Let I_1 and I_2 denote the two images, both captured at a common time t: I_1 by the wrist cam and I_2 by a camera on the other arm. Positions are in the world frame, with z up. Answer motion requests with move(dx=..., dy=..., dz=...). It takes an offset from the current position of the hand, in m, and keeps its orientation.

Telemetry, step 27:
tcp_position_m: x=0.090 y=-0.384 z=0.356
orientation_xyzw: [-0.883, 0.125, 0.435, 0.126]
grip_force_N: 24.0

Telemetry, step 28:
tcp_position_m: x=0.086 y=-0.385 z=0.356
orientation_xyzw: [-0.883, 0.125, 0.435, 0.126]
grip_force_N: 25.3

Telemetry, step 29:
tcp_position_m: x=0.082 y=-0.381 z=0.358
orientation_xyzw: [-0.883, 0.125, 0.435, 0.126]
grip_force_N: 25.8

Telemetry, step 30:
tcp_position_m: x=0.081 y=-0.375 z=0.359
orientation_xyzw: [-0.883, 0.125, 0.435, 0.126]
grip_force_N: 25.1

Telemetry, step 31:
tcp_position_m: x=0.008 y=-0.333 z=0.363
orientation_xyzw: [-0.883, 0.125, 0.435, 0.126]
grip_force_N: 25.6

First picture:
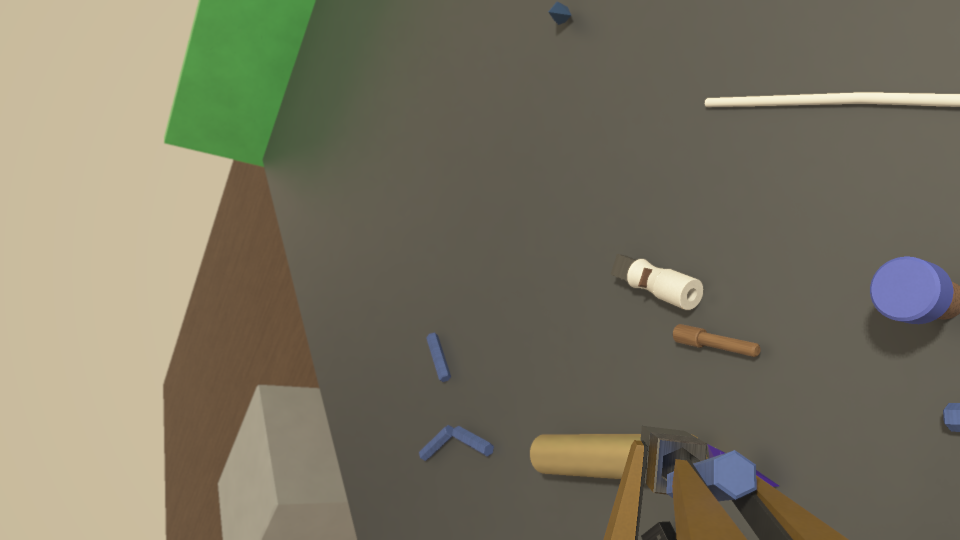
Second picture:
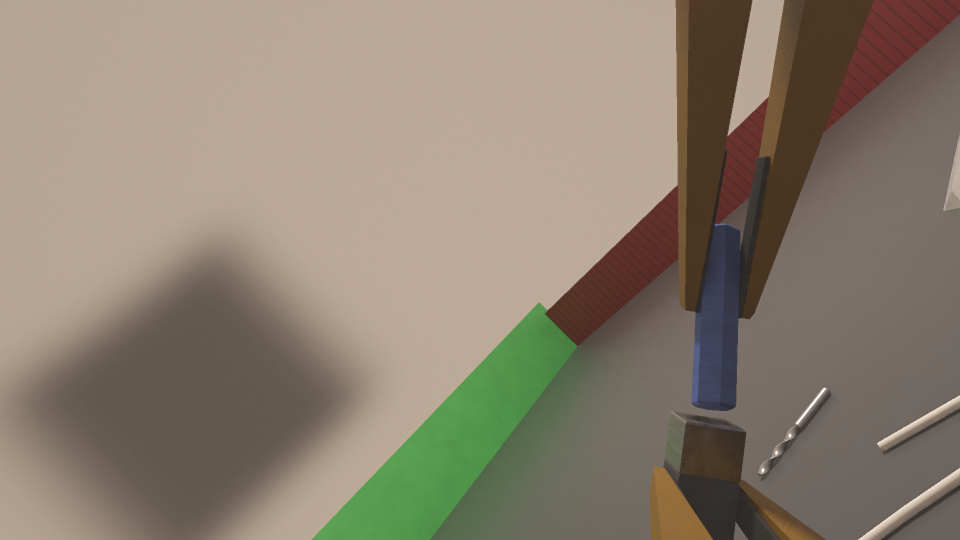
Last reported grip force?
25.6 N
